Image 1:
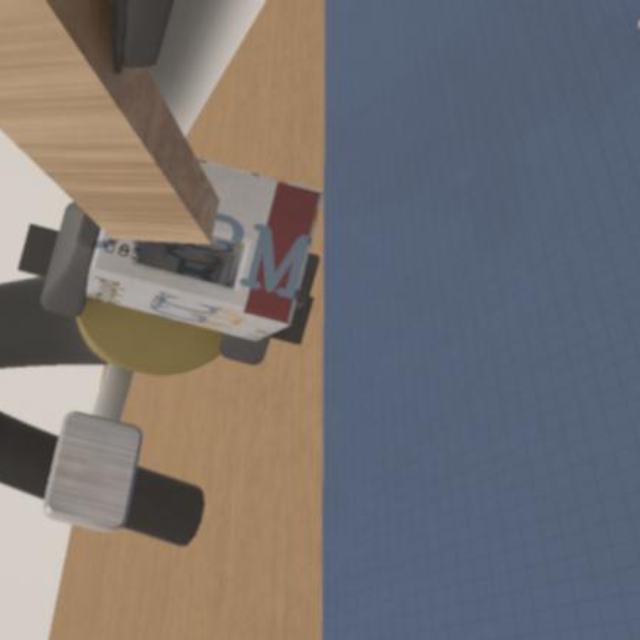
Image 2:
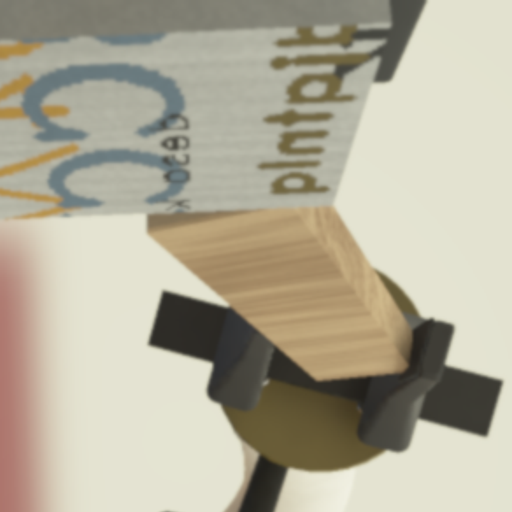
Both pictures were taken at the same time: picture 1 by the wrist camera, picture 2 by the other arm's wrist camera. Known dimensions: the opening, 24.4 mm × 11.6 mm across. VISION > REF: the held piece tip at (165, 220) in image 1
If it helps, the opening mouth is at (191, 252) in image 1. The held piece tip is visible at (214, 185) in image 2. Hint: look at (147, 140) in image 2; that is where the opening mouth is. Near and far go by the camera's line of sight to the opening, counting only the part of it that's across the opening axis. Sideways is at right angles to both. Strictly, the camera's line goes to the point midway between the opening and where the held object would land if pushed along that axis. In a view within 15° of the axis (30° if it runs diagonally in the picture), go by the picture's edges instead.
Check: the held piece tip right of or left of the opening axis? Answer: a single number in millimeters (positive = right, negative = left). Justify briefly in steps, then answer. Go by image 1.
Tip at (165, 220), opening at (191, 252)
Gap along the axis ≈ 14.1 mm
Pushed straight in, it lands at (157, 238)
Its miss has a component of 37.1 px left
Scale that way ≈ 4.12 px/mm
Offset = 37.1 / 4.12 = 9.0 mm
Answer: -9.0

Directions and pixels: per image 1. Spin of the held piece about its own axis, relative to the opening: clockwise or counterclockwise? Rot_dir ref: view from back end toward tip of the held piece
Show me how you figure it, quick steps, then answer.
Across its tip, its midline runs from (161, 240) to (168, 201)
Matched to the opening, that would run from (159, 240) to (170, 201)
So it's rolled about 4° counterclockwise
Answer: counterclockwise

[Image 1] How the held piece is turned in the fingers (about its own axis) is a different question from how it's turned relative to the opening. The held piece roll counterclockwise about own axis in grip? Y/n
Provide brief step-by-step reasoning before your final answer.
Across its tip, its midline runs from (161, 240) to (168, 201)
Square in the fingers, that would run from (166, 239) to (163, 201)
So it's rolled about 16° clockwise
Answer: no
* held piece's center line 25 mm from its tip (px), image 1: (127, 172)
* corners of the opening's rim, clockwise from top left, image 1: (148, 217), (246, 242), (234, 288), (136, 262)
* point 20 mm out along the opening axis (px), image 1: (208, 228)
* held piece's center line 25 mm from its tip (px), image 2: (273, 253)
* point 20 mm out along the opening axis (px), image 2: (155, 216)
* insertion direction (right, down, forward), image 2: [-0.02, -0.22, -0.98]
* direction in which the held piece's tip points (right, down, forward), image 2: [-0.44, -0.19, -0.88]
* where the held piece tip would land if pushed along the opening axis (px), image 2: (217, 128)
